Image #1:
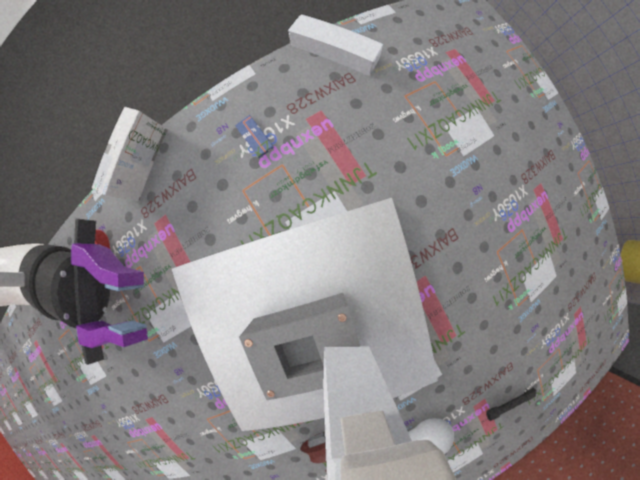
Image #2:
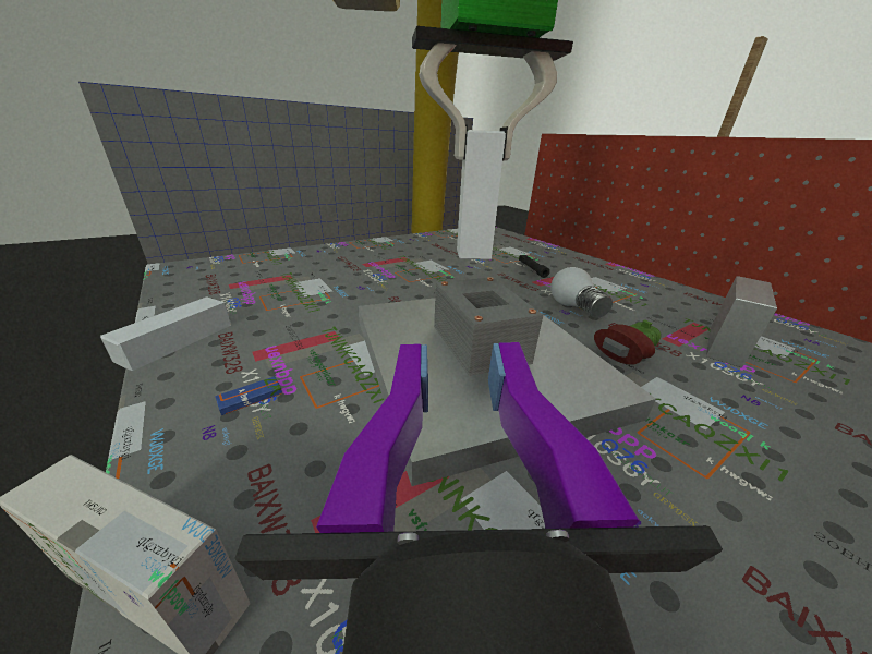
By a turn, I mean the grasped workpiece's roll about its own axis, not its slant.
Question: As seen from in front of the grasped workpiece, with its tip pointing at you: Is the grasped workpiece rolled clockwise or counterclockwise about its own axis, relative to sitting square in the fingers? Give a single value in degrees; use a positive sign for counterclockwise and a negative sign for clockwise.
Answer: 9
